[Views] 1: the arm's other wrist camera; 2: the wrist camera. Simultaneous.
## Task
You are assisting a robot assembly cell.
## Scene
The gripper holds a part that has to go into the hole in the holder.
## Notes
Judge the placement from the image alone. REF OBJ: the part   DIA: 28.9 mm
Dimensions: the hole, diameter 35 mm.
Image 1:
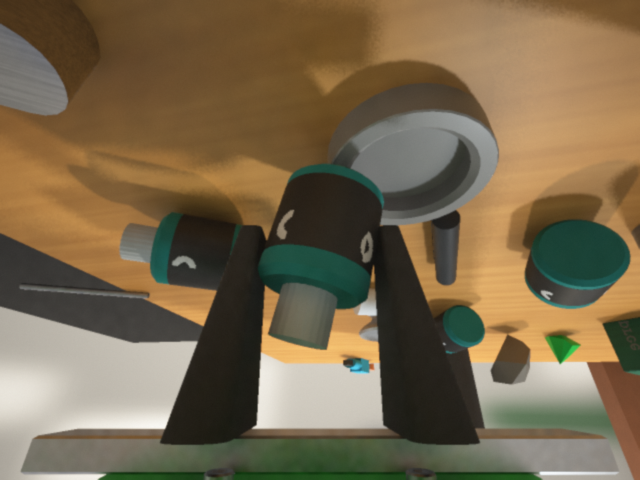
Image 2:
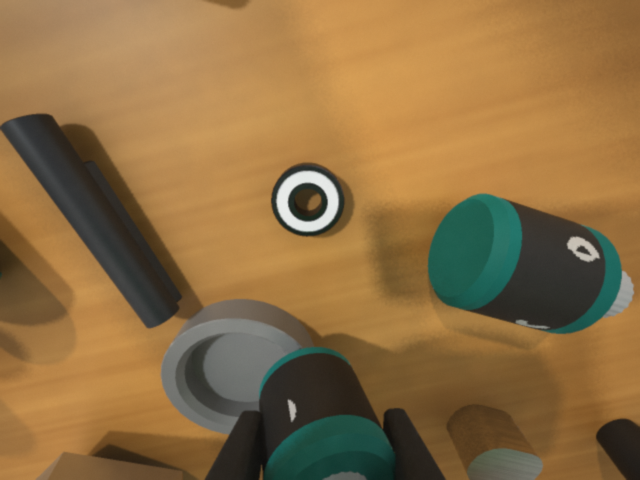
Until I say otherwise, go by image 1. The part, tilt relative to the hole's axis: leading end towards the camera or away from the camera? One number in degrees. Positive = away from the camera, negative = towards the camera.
-2
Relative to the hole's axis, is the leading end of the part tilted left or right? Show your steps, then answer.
Leading end at [335, 192]
30 mm back along its center line: [311, 287]
If it were straight, that would be at [336, 287]
The difference has a component of 25.5 px left
At about 3.91 px/mm, that's 25.5 / 3.91 = 6.5 mm
Its rear end leans asin(6.5 / 30) = 13° that way, so its leading end points right
So: right
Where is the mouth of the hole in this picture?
[407, 181]
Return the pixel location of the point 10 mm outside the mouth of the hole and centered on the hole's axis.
[412, 208]
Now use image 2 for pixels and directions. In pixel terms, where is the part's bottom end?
[307, 384]
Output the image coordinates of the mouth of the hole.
[239, 383]
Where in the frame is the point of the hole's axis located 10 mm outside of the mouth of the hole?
[231, 412]
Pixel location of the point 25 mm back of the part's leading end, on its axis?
[328, 466]
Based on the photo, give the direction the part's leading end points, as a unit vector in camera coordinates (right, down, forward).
[-0.23, -0.28, 0.93]
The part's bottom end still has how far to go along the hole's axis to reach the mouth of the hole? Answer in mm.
3.0 mm
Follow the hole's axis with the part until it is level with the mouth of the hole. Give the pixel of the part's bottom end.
[307, 376]
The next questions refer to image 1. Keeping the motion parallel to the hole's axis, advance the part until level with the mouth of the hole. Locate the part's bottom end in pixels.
[335, 184]
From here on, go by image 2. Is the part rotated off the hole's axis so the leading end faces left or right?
left
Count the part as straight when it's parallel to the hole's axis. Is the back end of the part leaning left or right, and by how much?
Right, 11°
